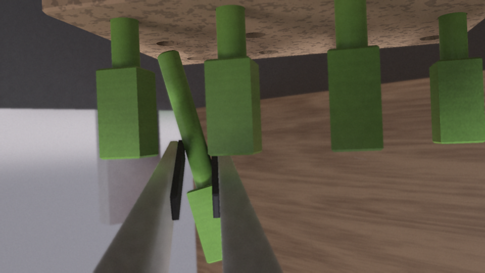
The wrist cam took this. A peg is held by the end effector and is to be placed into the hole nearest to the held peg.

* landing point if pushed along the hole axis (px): (167, 42)
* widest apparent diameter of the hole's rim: 23 px
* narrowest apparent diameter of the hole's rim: 5 px
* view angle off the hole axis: 77 degrees
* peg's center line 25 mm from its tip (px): (190, 128)
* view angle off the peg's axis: 74 degrees
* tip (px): (167, 53)
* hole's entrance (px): (167, 43)
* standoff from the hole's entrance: 3 mm

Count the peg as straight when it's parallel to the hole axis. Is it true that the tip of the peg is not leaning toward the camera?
Yes

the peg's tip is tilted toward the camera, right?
no
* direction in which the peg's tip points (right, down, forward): [-0.29, -0.95, 0.05]

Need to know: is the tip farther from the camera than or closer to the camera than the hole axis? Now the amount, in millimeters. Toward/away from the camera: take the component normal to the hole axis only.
1 mm closer
